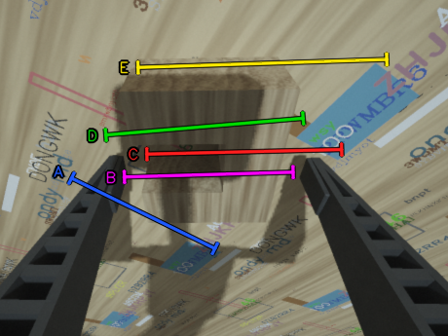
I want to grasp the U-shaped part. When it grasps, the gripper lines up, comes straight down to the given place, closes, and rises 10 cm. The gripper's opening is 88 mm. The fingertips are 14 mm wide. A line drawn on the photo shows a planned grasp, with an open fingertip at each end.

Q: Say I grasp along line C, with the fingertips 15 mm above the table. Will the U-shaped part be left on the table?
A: No
